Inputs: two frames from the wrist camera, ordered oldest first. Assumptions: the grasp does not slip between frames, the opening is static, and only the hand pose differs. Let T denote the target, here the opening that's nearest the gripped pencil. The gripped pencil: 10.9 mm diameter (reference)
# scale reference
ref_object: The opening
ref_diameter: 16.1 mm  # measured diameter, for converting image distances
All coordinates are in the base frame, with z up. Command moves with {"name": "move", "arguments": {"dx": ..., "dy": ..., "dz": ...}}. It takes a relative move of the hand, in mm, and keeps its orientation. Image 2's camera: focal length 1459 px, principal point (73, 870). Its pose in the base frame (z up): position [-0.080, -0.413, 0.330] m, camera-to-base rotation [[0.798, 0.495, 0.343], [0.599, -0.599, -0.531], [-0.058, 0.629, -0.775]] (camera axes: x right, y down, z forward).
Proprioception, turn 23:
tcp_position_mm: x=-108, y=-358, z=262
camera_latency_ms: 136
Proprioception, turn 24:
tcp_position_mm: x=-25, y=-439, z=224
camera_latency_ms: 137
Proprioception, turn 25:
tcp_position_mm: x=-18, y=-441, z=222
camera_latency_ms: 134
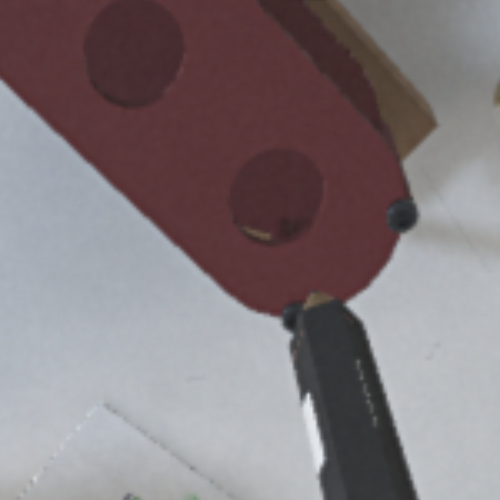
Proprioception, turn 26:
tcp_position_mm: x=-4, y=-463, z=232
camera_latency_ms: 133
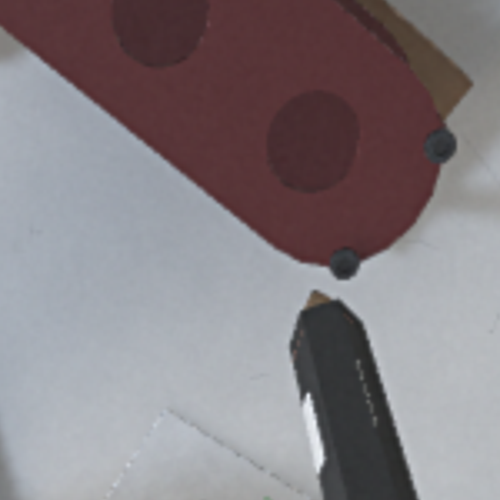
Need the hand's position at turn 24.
x=-25, y=-439, z=224
